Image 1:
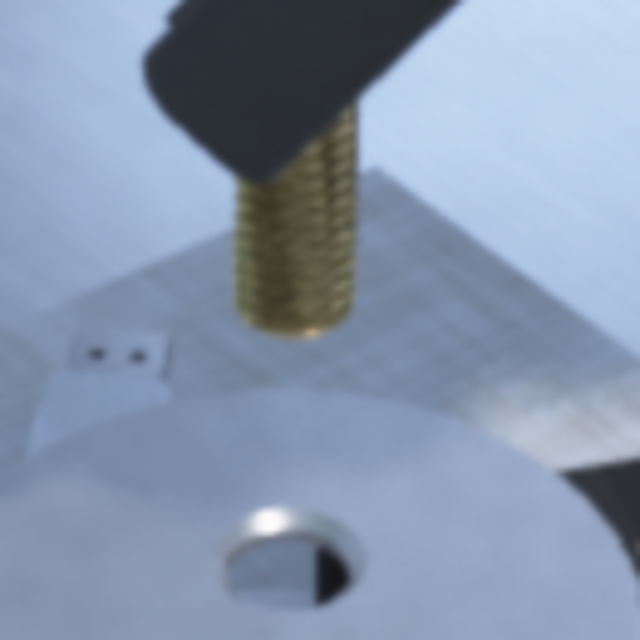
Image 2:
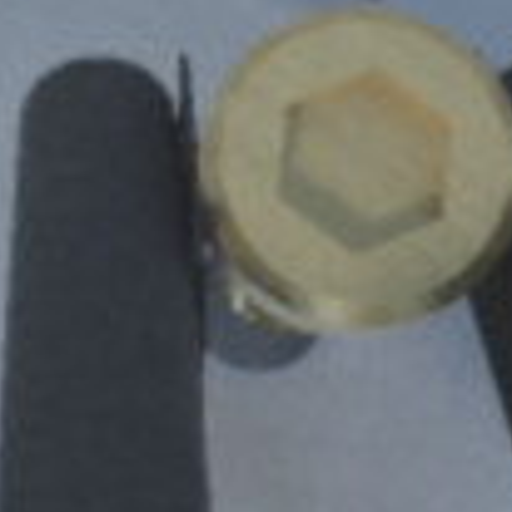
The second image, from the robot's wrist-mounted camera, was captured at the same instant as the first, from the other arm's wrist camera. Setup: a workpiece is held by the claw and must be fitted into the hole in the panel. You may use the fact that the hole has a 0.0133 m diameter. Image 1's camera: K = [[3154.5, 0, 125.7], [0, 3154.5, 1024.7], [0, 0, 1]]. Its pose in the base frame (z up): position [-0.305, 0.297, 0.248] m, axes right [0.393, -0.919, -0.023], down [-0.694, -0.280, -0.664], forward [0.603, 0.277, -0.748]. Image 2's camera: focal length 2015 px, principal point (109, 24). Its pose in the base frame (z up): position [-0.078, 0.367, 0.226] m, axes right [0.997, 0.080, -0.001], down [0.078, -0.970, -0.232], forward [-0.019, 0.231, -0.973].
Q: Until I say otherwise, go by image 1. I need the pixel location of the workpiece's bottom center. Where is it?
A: (294, 305)
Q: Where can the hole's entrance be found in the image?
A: (288, 559)
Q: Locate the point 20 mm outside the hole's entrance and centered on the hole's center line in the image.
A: (291, 404)
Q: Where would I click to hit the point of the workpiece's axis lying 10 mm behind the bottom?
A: (295, 217)
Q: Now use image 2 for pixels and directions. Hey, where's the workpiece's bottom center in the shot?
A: (290, 263)
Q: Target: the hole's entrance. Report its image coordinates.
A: (259, 301)
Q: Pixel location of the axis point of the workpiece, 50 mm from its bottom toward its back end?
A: (365, 160)
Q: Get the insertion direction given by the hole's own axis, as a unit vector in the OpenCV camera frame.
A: [0.00, 0.23, 0.97]
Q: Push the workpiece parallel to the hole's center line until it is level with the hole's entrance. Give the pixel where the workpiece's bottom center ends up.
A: (261, 301)
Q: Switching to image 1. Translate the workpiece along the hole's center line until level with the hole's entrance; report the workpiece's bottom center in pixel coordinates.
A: (289, 558)
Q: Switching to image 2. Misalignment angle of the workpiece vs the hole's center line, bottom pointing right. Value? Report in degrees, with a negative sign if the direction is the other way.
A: +0.2
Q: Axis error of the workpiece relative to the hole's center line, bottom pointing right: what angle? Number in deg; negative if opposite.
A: +0.2
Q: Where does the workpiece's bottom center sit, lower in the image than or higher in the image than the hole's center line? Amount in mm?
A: 0 mm
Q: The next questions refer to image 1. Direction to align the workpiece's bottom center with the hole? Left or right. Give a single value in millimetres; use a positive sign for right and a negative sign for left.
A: 0
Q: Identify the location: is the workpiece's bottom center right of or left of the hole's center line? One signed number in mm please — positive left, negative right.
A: 0
